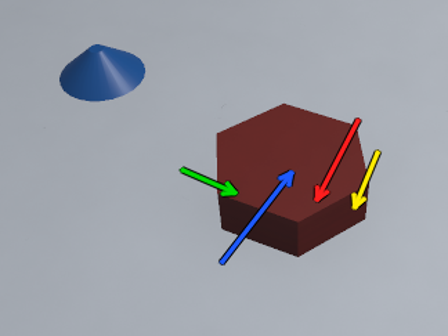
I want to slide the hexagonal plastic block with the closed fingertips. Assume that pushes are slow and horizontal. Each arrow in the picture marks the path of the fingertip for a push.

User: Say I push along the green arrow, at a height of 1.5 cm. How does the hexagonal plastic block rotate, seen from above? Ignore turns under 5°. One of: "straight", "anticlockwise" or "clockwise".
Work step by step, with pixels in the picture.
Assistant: The push goes from (182, 169) to (235, 192).
In the picture, it goes mostly right.
The center of mass is at (290, 176).
The push's line passes below the center of mass.
Pushing right, below the center of mass, turns it counterclockwise.
Answer: anticlockwise
